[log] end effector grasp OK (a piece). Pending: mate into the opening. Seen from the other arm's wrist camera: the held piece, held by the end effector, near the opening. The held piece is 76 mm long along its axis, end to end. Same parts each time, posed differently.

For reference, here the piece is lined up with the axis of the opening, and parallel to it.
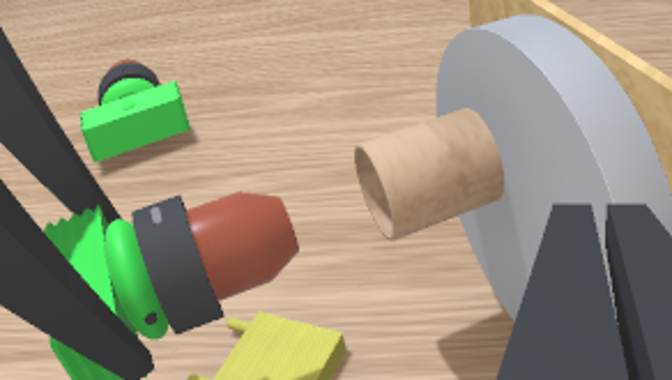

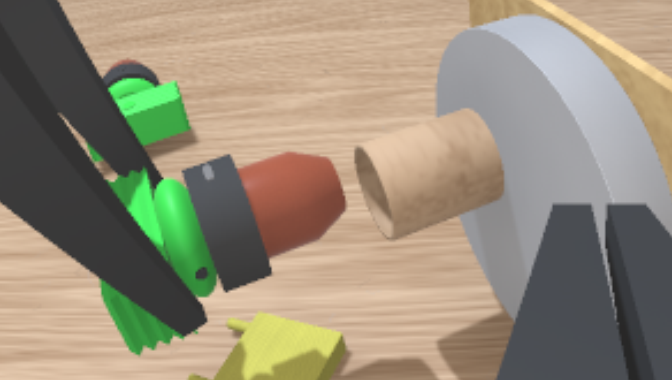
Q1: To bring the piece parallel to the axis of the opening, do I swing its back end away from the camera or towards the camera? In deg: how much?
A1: 0.0°
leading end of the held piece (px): (335, 184)
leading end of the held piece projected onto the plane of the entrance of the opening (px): (365, 173)
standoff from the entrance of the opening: 10.0 mm

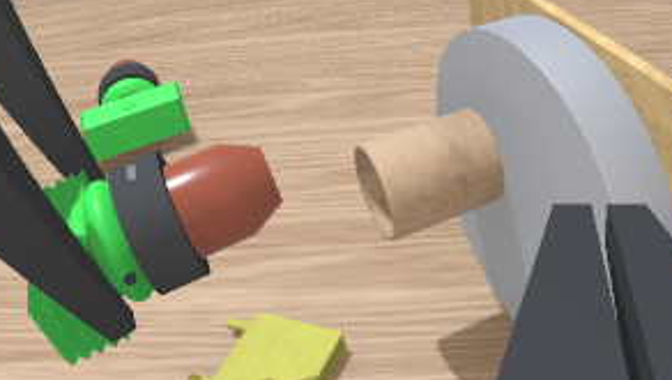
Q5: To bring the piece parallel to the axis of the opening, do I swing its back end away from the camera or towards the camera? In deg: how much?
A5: towards, 4.4°
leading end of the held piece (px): (271, 174)
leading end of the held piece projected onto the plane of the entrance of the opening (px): (362, 142)
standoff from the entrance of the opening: 29.1 mm

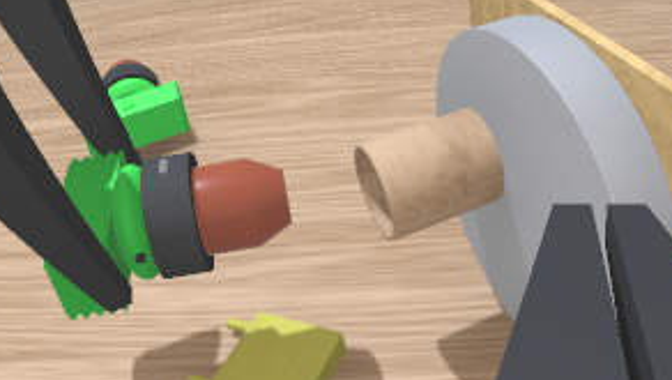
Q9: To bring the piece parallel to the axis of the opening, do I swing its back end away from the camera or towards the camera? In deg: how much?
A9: towards, 7.3°
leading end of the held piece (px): (287, 196)
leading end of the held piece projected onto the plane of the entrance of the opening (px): (356, 171)
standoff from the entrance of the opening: 24.4 mm

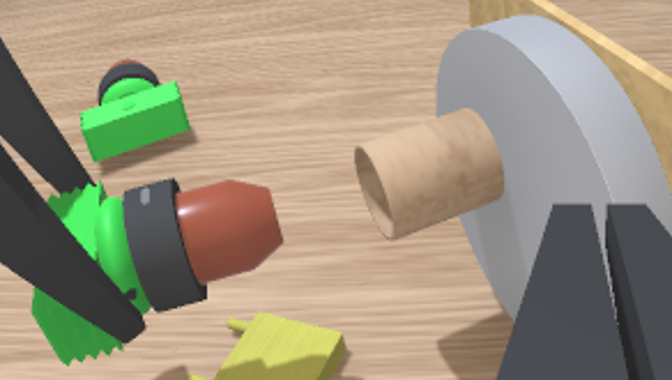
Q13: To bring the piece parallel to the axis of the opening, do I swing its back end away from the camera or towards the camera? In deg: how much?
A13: towards, 5.4°
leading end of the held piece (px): (276, 215)
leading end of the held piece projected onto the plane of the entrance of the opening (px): (366, 182)
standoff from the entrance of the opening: 30.5 mm

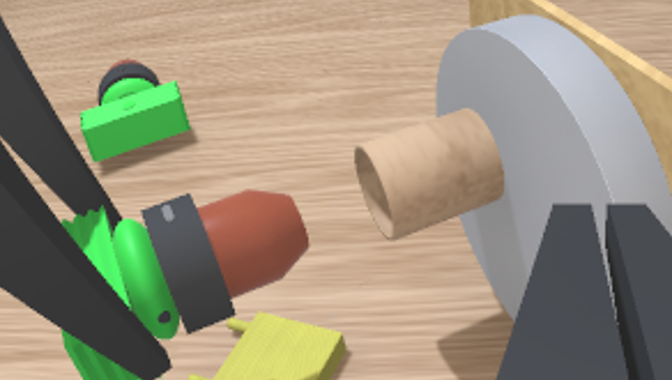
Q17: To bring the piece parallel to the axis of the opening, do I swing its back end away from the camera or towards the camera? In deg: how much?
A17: away, 3.7°
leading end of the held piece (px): (297, 221)
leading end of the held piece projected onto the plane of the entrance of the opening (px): (373, 194)
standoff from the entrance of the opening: 25.4 mm

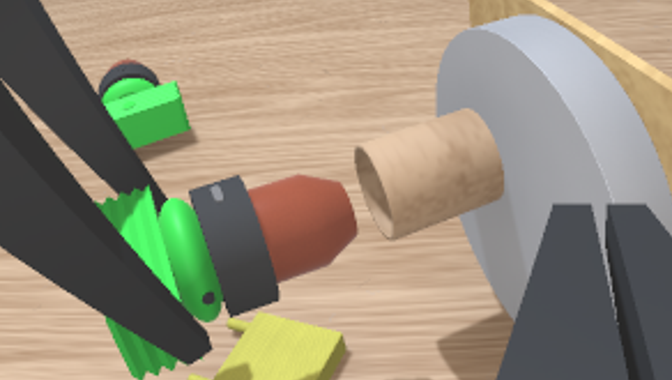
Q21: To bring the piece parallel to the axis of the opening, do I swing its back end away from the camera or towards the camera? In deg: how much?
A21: away, 2.2°
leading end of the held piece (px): (346, 209)
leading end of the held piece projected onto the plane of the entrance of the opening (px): (378, 197)
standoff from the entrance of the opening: 10.6 mm

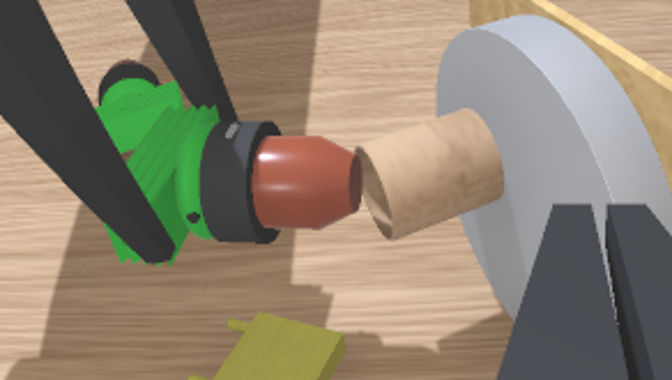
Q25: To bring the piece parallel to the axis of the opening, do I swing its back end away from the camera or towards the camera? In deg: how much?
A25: towards, 26.2°
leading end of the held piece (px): (356, 183)
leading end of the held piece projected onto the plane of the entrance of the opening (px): (370, 178)
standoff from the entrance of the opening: 4.9 mm
